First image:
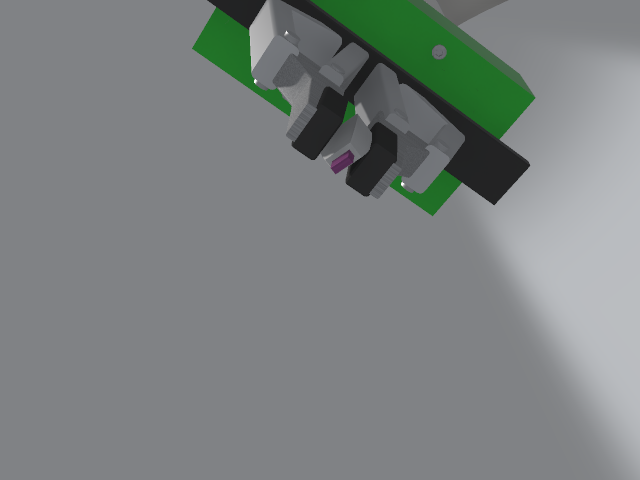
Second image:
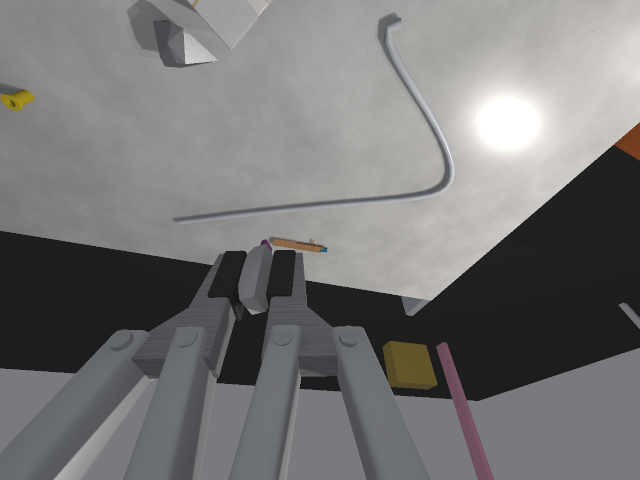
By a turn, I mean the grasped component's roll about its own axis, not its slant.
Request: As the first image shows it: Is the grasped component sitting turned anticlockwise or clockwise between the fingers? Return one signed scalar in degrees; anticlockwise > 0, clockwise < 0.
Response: -18
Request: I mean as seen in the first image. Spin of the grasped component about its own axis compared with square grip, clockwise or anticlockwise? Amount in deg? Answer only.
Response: clockwise, 18 degrees
